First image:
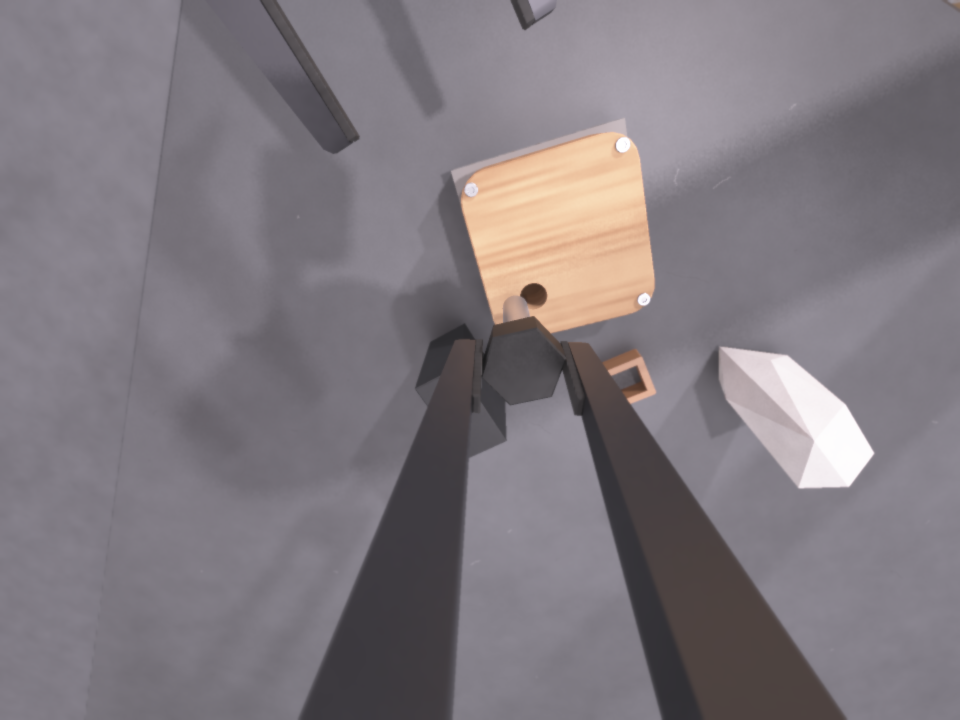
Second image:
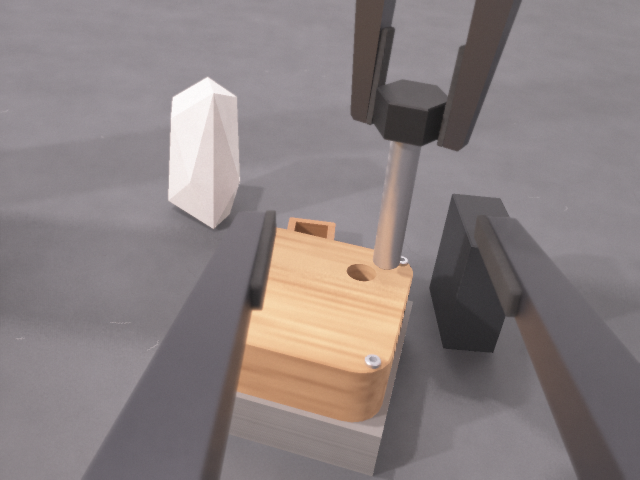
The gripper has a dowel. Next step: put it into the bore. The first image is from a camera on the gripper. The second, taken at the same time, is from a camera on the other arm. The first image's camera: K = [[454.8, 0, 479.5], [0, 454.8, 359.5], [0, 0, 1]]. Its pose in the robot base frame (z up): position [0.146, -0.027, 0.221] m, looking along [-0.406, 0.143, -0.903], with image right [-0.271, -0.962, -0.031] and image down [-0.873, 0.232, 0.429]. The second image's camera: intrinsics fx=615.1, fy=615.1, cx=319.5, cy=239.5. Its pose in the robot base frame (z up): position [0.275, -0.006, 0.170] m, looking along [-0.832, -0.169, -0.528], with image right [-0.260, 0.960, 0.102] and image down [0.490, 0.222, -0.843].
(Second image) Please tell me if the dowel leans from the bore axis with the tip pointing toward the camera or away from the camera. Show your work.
If it were straight, the dowel would be seen about 57° from end-on
It's seen about 53° from end-on
Its tail end leans 57 - 53 = 4° toward the camera, so its tip points away from the camera
Final answer: Away

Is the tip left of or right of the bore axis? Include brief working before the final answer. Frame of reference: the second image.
Tip at (385, 263), bore at (361, 272)
Gap along the axis ≈ 5.8 mm
Pushed straight in, it lands at (383, 276)
Its miss has a component of 22.1 px right
Scale that way ≈ 2.71 px/mm
Offset = 22.1 / 2.71 = 8.2 mm
Final answer: Right

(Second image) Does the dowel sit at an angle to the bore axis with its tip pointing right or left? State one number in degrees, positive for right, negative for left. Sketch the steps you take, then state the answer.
Tip at (385, 263)
50 mm back along its center line: (406, 140)
If it were straight, that would be at (410, 136)
The difference has a component of 3.1 px left
At about 3.15 px/mm, that's 3.1 / 3.15 = 1.0 mm
Its tail end leans asin(1.0 / 50) = 1° that way, so its tip points right
Final answer: +1

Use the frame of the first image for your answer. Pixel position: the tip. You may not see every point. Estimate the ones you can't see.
(515, 306)

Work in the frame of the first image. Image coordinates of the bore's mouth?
(533, 296)

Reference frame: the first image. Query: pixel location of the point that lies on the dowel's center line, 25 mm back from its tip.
(517, 324)

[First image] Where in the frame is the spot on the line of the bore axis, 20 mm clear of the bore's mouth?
(537, 312)

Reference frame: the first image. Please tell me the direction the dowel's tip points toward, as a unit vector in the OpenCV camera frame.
[0.04, -0.36, 0.93]

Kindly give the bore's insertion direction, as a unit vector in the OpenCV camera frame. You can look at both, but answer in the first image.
[0.03, -0.43, 0.90]

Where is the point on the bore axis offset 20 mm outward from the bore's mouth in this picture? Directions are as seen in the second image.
(369, 226)

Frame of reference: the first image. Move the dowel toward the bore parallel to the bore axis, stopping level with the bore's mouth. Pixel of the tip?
(514, 302)

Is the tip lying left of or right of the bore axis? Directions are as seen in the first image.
Left
